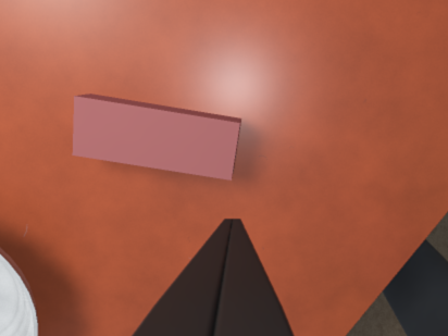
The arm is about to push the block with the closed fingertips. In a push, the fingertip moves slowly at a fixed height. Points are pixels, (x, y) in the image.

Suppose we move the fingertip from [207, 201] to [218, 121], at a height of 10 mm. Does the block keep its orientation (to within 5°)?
No
